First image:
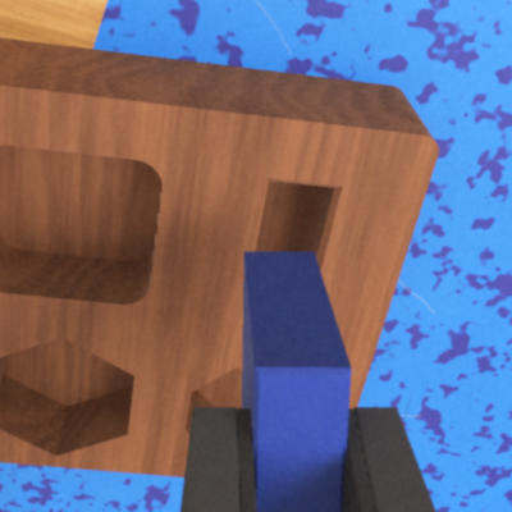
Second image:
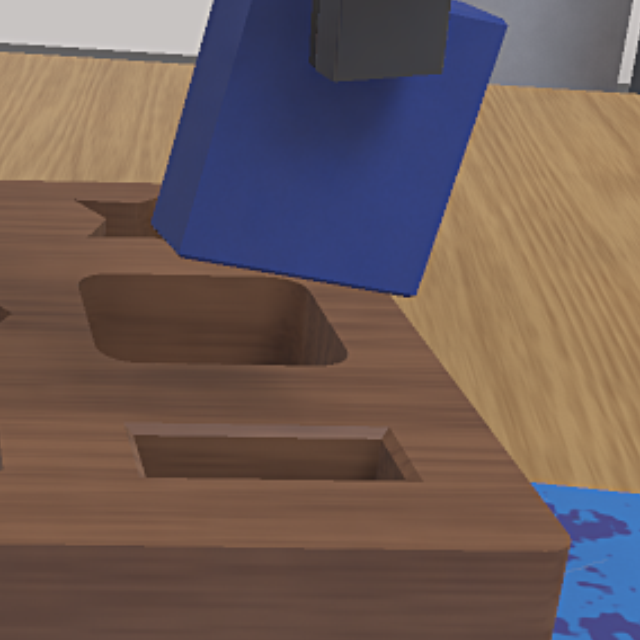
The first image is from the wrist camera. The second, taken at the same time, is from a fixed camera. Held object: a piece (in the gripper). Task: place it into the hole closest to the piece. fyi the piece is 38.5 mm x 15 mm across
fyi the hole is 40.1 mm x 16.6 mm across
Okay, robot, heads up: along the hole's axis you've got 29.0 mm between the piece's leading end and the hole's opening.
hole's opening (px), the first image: x=287, y=252
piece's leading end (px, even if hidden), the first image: x=276, y=329
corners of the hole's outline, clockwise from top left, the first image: x=269, y=183, x=335, y=190, x=304, y=315, x=244, y=309
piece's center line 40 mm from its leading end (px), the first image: x=297, y=461
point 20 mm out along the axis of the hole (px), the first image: x=297, y=304
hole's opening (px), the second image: x=268, y=451
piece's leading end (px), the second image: x=280, y=263
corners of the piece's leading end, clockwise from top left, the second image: x=155, y=229, x=373, y=268, x=408, y=297, x=180, y=257
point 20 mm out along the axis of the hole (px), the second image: x=282, y=332
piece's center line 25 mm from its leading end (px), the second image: x=329, y=105
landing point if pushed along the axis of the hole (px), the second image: x=261, y=435
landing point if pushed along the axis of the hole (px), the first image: x=265, y=250
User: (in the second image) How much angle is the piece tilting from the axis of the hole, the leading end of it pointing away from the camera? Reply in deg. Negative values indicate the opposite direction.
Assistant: -5
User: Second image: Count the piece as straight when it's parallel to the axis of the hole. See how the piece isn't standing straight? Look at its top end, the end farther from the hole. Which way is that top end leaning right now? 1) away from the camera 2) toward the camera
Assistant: 1
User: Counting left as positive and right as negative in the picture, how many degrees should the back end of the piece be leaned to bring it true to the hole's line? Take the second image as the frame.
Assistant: 10°
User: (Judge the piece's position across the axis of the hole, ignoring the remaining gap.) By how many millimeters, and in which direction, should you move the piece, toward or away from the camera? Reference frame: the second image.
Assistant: 5.6 mm toward the camera
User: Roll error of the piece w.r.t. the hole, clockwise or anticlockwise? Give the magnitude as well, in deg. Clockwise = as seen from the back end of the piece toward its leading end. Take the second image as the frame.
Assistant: anticlockwise, 8°
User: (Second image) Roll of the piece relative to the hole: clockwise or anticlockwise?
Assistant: anticlockwise
